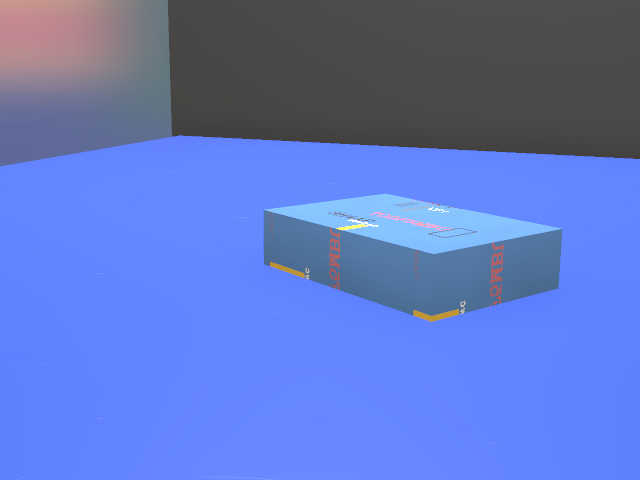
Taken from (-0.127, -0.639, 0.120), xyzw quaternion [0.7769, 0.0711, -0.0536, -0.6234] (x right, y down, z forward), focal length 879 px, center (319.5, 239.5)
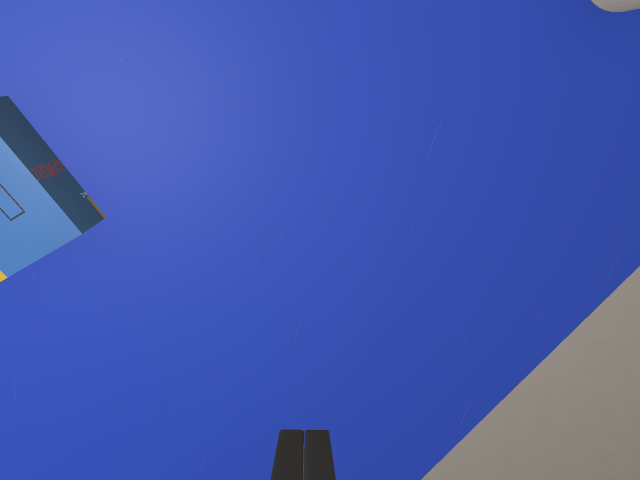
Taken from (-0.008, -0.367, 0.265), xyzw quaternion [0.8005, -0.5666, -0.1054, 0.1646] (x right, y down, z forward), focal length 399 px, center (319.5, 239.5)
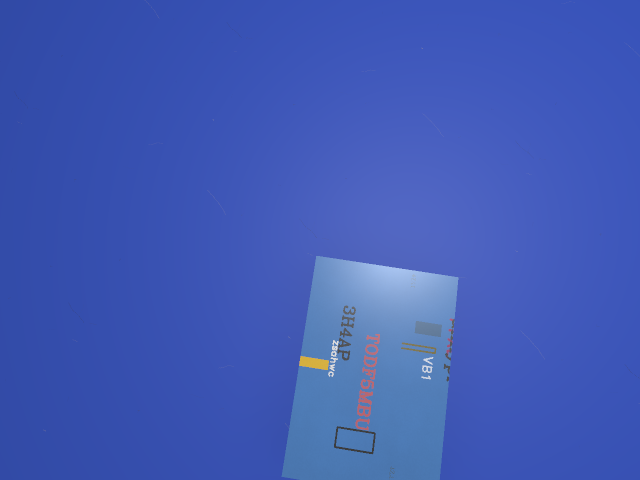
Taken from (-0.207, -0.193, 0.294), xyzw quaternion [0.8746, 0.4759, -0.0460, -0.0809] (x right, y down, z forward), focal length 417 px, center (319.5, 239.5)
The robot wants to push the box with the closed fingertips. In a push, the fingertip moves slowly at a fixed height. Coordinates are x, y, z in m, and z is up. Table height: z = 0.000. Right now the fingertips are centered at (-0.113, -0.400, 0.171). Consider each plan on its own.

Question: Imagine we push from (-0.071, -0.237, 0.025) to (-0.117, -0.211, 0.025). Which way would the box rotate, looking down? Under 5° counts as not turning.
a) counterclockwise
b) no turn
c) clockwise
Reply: b

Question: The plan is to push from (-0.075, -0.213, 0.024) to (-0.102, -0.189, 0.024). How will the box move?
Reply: It slides, and turns counterclockwise by about 10° (seen from above).

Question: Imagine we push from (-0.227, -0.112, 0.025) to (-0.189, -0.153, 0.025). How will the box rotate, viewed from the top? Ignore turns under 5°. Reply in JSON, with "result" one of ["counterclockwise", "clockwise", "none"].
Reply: {"result": "none"}

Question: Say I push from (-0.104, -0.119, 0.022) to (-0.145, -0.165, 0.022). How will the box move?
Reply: It slides along with almost no turn.
